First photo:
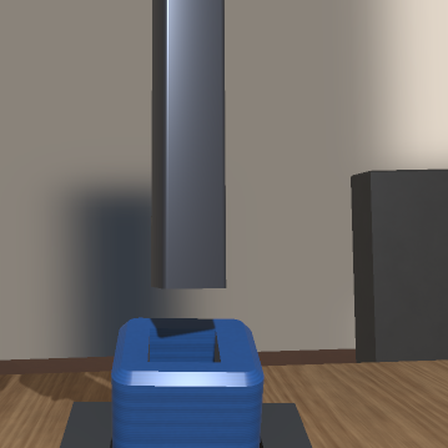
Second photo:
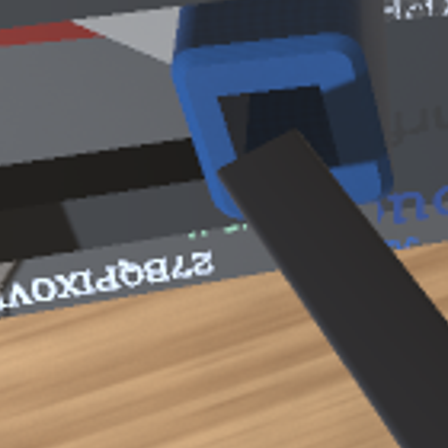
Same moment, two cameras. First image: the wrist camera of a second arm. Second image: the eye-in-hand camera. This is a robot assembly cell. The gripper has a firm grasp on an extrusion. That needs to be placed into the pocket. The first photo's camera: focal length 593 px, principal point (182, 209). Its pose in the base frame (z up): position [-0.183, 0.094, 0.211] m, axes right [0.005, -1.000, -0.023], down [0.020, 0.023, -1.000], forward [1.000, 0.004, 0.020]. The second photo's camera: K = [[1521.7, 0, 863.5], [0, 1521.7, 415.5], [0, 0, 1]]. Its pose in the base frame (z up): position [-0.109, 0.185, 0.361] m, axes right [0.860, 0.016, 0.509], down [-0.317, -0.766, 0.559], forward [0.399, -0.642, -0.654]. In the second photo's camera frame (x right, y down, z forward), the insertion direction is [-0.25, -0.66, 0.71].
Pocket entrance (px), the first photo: (183, 344)
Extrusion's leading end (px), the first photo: (187, 287)
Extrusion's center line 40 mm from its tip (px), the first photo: (187, 41)
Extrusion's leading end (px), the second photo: (276, 183)
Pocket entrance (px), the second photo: (280, 132)
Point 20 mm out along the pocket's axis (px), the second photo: (276, 230)
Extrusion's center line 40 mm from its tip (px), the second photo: (415, 373)
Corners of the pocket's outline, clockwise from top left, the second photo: (216, 96), (319, 84), (341, 167), (242, 179)
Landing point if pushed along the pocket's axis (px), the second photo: (279, 135)
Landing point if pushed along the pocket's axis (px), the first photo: (185, 345)

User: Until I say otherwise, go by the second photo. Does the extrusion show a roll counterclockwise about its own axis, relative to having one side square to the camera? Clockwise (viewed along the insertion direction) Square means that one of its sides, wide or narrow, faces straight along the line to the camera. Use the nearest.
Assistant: No

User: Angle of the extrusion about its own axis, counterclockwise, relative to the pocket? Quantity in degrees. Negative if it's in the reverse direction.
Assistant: +13

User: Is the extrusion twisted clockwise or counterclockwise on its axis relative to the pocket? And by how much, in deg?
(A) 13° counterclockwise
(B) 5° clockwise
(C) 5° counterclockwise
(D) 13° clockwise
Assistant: A

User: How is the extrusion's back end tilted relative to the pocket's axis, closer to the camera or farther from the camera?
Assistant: Closer

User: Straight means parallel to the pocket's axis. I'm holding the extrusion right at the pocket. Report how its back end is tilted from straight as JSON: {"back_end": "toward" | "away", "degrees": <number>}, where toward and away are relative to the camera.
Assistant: {"back_end": "toward", "degrees": 6}

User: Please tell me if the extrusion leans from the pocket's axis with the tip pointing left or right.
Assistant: Left

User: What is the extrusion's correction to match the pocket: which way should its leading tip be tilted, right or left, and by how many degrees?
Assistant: Right, 19 degrees
